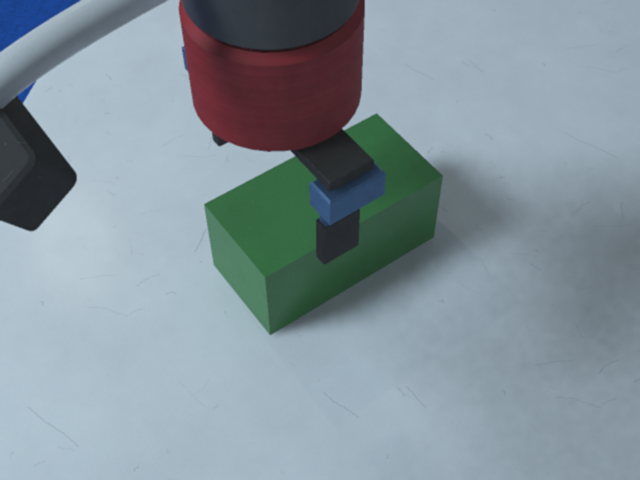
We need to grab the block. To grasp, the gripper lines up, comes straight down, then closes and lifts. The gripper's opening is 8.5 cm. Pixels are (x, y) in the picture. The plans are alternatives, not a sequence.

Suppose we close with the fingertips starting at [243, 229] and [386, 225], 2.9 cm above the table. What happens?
A finger hits the block on the way in.

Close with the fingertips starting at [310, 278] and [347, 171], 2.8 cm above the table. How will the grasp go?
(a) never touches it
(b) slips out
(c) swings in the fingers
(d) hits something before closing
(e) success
d

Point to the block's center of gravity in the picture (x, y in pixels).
[324, 221]

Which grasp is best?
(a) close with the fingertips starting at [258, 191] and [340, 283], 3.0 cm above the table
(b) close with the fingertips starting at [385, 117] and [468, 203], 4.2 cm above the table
(a)

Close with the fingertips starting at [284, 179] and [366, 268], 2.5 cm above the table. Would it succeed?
Yes

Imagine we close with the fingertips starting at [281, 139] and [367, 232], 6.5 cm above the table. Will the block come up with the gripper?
No

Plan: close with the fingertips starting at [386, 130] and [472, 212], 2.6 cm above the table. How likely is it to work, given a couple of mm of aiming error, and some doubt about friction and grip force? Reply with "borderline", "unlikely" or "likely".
unlikely

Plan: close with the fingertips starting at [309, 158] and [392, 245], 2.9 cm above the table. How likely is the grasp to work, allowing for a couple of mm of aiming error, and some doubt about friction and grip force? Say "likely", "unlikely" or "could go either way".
likely
